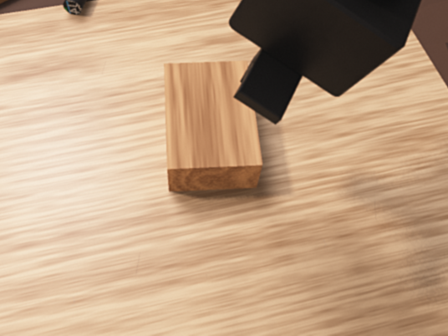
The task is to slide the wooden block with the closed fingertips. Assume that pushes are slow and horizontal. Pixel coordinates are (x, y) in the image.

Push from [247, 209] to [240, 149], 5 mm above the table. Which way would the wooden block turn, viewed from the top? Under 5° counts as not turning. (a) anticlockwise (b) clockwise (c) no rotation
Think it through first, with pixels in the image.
In the image, it goes mostly up.
The center of mass is at [209, 124]. Projected to the push's height, it's at [208, 133].
The push's line passes right of the center of mass.
Pushing up, right of the center of mass, turns it counterclockwise.
Answer: a
